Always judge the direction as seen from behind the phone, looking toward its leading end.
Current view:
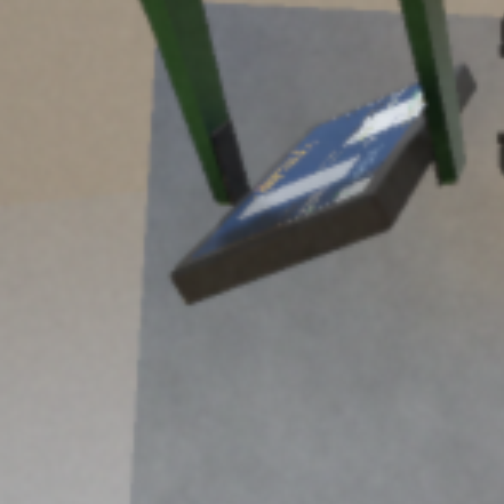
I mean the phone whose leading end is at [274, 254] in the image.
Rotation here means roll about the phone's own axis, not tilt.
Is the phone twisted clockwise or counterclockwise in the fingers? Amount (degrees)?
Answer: clockwise, 16°
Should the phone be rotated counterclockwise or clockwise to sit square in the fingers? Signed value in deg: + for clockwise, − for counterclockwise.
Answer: -16
